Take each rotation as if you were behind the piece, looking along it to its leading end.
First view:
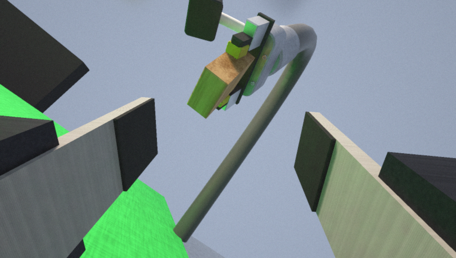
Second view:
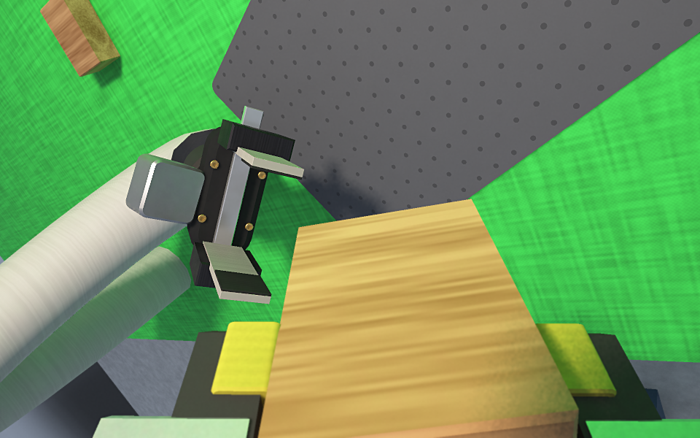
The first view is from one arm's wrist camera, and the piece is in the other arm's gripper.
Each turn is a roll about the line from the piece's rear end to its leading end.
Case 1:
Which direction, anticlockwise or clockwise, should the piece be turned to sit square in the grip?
Clockwise
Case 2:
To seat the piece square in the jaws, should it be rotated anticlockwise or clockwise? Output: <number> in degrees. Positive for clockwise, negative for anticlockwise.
11
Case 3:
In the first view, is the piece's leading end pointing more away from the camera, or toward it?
Toward
